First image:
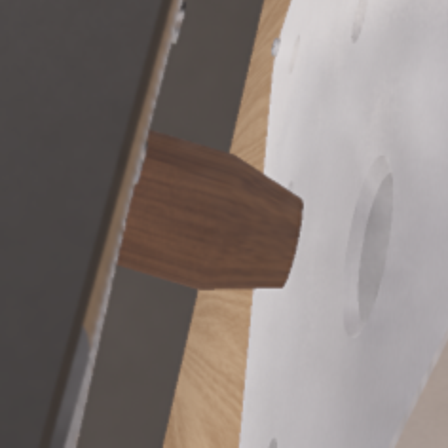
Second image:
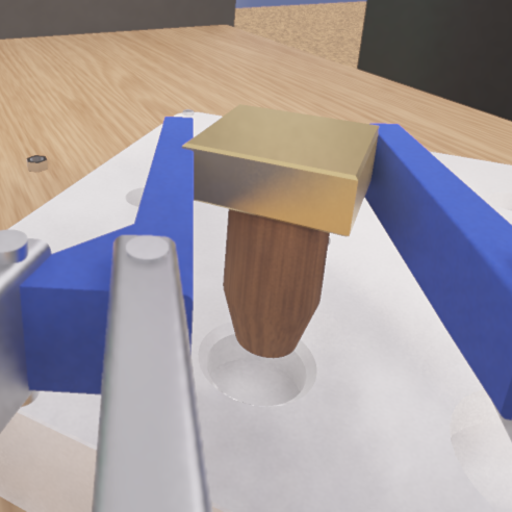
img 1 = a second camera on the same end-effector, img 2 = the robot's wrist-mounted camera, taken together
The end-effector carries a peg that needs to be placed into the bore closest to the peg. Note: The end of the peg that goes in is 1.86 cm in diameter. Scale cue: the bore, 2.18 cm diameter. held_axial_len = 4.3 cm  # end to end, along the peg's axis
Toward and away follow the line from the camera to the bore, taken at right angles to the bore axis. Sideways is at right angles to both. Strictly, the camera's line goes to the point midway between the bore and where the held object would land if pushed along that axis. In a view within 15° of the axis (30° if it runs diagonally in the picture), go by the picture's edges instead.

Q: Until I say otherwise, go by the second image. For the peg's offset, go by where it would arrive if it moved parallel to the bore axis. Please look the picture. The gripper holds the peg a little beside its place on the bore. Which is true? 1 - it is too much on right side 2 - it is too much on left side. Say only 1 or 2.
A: 1

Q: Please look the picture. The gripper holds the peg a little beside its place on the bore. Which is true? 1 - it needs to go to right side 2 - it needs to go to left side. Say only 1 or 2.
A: 2

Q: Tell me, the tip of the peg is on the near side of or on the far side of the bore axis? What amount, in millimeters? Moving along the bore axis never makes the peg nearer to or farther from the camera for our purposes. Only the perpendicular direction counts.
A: Near side, 7.0 mm

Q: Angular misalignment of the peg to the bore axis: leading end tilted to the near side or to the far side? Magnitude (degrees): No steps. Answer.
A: Near side, 1.9°

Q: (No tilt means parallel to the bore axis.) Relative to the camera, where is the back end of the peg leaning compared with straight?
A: Away from the camera
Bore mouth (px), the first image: [366, 243]
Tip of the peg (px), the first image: [291, 242]
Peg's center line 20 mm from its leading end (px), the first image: [159, 203]
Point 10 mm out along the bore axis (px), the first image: [303, 225]
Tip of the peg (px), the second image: [265, 336]
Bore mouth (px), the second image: [256, 359]
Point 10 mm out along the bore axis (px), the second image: [260, 322]
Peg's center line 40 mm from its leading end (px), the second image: [285, 150]
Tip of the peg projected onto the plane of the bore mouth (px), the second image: [260, 384]
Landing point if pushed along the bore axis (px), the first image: [373, 265]
